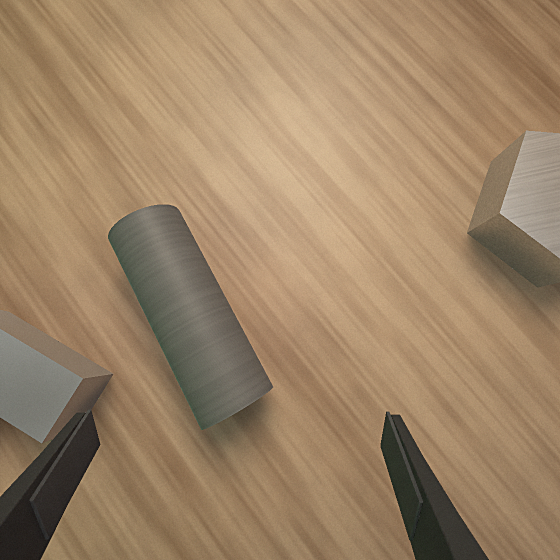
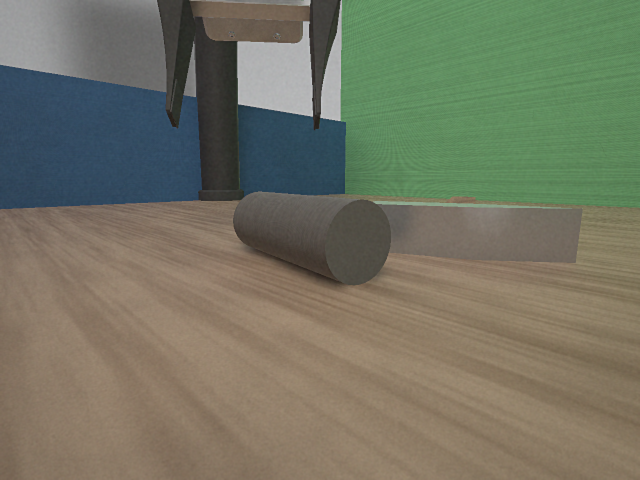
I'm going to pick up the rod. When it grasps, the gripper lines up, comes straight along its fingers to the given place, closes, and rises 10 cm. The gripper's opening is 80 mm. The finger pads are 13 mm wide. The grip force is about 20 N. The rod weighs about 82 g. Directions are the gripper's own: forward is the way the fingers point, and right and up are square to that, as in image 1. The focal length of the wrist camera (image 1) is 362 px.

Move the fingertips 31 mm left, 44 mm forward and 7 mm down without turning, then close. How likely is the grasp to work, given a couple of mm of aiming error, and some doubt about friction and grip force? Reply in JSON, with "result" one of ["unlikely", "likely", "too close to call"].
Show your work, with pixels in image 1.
Open fingertips: (71, 354) and (273, 355)
Their height above the table: 36 mm
Way in: clear.
The fingers overlap it by 4 mm from their tips.
They meet a corner or a slope.
That's too steep for friction to hold.
Answer: {"result": "unlikely"}
